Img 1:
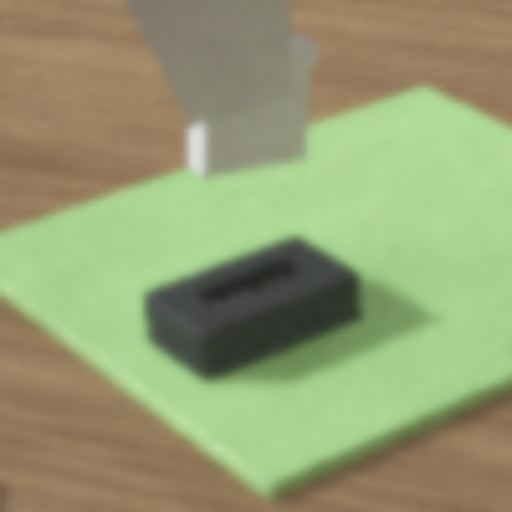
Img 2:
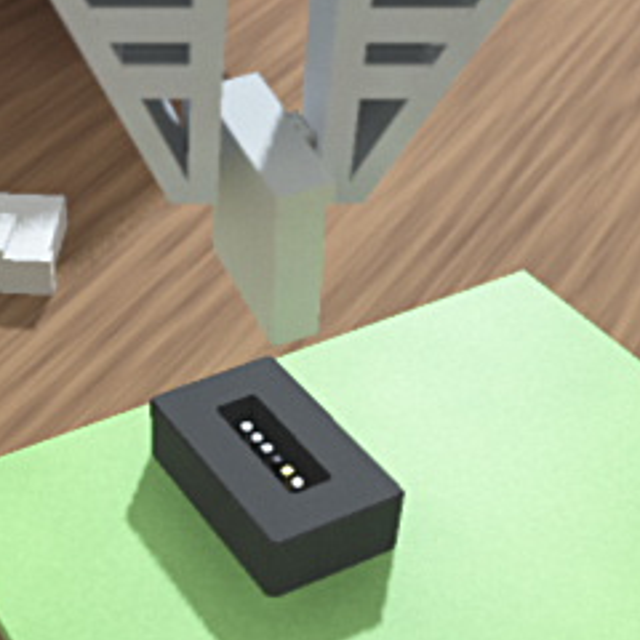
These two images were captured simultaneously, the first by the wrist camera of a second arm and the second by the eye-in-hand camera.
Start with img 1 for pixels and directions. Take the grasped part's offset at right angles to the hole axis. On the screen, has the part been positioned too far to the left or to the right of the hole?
It has been positioned too far to the right.
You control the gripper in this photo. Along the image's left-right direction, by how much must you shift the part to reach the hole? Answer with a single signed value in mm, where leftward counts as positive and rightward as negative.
+1 mm
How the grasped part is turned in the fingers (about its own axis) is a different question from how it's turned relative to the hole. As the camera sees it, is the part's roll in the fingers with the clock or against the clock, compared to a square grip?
against the clock
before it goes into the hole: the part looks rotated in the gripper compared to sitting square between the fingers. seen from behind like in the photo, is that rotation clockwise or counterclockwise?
counterclockwise
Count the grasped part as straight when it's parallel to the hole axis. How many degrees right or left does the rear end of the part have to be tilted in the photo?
5.6° left.
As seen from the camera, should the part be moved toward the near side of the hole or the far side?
far
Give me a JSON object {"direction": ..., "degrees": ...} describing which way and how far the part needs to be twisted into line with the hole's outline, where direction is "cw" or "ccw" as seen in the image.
{"direction": "ccw", "degrees": 8.9}
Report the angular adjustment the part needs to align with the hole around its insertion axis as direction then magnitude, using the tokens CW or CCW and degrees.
CCW 8.9
